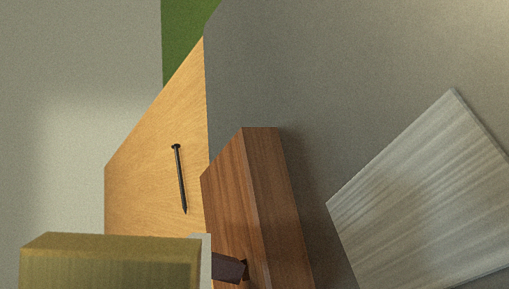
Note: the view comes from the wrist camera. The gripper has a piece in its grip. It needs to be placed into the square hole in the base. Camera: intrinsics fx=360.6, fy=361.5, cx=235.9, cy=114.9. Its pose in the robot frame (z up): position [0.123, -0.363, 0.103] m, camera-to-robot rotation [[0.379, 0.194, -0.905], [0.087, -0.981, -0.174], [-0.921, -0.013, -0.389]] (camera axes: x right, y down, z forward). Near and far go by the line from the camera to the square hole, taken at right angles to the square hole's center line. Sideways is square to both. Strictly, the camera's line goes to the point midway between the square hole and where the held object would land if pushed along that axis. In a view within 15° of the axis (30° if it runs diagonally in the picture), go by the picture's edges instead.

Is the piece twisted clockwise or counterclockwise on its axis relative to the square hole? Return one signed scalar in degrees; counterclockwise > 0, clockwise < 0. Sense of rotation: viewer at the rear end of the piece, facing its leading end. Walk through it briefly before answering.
Across its leading end, its midline runs from (234, 280) to (241, 261)
Matched to the square hole, that would run from (237, 281) to (238, 261)
So it's rolled about 28° clockwise
Final answer: -28
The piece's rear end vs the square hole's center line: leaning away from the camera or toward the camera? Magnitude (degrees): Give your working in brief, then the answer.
Leading end at (237, 271)
10 mm back along its center line: (217, 266)
If it were straight, that would be at (215, 275)
The difference has a component of 1.9 px toward the camera
At about 0.79 px/mm, that's 1.9 / 0.79 = 2.4 mm
Its rear end leans asin(2.4 / 10) = 14° that way, so its leading end points away from the camera
Final answer: toward, 14°
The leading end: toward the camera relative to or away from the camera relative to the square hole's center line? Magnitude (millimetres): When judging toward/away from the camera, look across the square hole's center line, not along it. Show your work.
Leading end at (237, 271), square hole at (244, 270)
Gap along the axis ≈ 4.0 mm
Pushed straight in, it lands at (246, 269)
Its miss has a component of 2.4 px toward the camera
Scale that way ≈ 0.91 px/mm
Offset = 2.4 / 0.91 = 2.6 mm
Final answer: toward, 2.6 mm
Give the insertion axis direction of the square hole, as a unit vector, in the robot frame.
[0.00, 0.00, -1.00]
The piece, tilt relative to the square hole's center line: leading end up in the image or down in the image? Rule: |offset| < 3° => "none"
down
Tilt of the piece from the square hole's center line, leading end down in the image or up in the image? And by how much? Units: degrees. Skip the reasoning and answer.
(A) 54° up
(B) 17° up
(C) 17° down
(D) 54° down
C
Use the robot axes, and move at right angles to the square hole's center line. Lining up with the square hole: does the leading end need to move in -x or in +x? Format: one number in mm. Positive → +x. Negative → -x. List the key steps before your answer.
Move down in the image ≈ -0.1 mm, along [0.59, -0.81, 0.00]
Move away from the camera ≈ 2.6 mm, along [-0.81, -0.59, 0.00]
x: -0.1 × 0.59 + 2.6 × -0.81 = -2.2 mm
Final answer: -2.2
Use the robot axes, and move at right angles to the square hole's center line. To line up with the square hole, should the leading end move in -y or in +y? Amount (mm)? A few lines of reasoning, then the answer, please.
Move down in the image ≈ -0.1 mm, along [0.59, -0.81, 0.00]
Move away from the camera ≈ 2.6 mm, along [-0.81, -0.59, 0.00]
y: -0.1 × -0.81 + 2.6 × -0.59 = -1.5 mm
Final answer: -y, 1.5 mm
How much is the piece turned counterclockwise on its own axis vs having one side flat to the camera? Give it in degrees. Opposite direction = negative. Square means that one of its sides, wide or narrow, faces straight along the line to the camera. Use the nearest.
-16
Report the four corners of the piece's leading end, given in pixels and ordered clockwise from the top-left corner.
(236, 258), (246, 265), (239, 285), (230, 276)
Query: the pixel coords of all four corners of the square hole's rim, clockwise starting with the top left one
(239, 260), (246, 258), (250, 279), (242, 281)
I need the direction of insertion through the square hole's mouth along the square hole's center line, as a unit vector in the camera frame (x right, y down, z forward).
[0.92, 0.01, 0.39]
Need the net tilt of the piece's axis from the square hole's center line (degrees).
22°
